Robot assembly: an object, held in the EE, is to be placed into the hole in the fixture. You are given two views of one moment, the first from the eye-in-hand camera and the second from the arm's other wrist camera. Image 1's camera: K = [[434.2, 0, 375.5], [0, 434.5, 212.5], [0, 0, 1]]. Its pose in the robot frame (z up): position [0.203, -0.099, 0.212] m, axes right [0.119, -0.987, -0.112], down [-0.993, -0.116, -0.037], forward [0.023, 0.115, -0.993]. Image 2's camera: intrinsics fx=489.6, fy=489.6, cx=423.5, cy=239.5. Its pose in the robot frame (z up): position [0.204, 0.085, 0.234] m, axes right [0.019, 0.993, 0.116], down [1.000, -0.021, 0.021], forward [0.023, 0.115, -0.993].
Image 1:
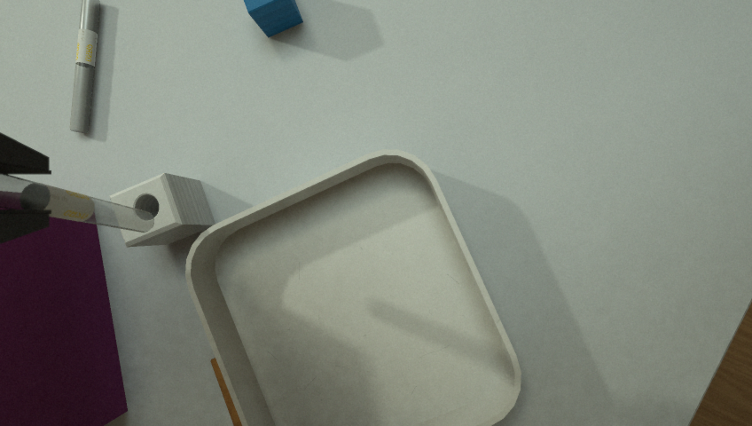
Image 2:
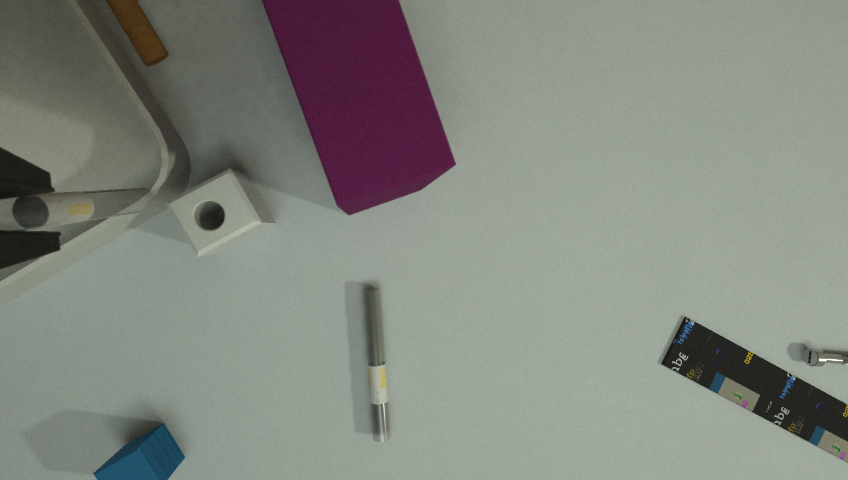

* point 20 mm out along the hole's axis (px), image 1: [114, 204]
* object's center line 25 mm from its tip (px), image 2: [101, 204]

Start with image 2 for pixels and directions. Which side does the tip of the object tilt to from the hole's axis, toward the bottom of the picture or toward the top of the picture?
up
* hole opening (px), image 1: [146, 207]

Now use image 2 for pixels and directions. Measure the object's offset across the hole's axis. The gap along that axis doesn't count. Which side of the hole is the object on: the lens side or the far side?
the far side

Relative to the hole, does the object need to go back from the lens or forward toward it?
Forward toward the lens, 15 mm.
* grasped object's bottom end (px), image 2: [144, 199]
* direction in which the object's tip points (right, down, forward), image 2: [-0.05, -0.14, 0.99]
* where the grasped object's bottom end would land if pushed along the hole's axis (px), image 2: [169, 202]
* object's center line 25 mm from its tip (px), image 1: [103, 212]

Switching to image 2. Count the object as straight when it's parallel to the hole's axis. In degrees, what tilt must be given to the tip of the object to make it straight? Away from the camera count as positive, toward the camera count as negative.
+3°

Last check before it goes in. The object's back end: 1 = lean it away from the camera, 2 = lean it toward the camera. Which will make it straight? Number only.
2

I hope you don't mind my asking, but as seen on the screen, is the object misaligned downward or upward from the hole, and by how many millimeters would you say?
Upward, 3 mm

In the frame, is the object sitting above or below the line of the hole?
Above
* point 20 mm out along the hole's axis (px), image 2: [190, 213]
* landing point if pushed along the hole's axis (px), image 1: [175, 222]
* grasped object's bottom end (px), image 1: [145, 222]
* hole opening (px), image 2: [209, 215]

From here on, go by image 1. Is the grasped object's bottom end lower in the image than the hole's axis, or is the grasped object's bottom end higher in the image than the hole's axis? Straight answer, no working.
lower

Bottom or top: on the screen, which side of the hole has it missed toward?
bottom
